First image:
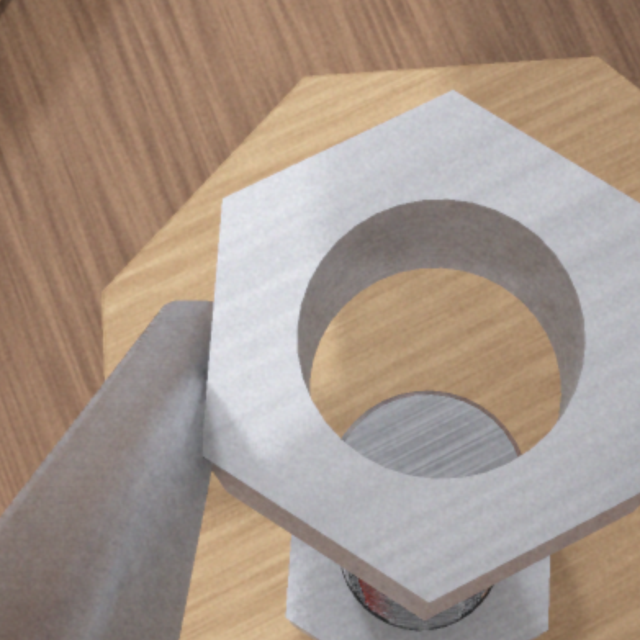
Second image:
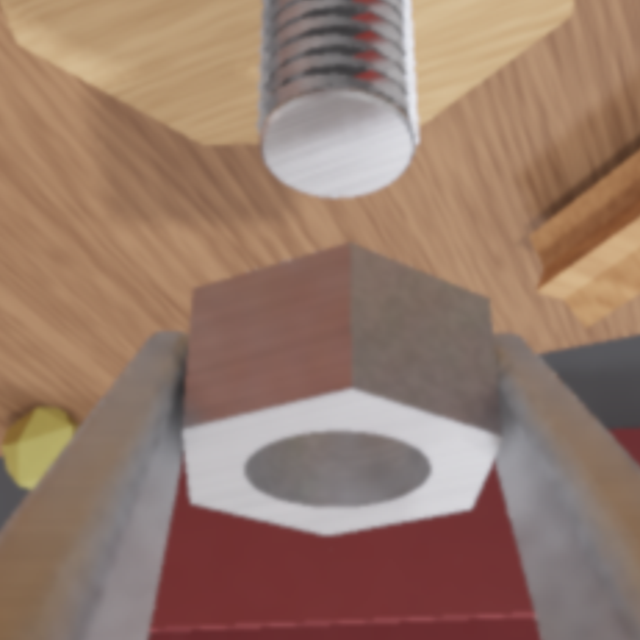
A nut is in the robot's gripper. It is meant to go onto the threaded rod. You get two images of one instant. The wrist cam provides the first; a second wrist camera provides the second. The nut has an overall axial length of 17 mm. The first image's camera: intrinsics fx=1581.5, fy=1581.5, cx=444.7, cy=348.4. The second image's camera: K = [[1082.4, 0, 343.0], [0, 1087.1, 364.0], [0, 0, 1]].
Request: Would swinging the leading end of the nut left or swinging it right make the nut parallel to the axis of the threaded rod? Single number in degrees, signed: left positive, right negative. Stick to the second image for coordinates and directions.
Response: 0
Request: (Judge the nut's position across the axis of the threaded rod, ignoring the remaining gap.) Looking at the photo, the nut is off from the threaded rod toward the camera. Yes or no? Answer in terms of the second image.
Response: No
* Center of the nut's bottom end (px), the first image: [435, 388]
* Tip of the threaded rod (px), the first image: [428, 488]
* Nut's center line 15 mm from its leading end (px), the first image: [440, 342]
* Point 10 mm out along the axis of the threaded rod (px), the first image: [430, 471]
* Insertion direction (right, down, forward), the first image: [-0.03, 0.24, 0.97]
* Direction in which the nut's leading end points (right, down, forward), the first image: [-0.03, 0.24, 0.97]
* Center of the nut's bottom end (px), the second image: [336, 335]
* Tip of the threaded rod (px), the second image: [337, 150]
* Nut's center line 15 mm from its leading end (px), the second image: [337, 455]
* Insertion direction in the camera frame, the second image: [-0.01, -0.87, 0.50]
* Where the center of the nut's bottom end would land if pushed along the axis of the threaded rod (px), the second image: [335, 173]
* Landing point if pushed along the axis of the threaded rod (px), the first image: [429, 442]
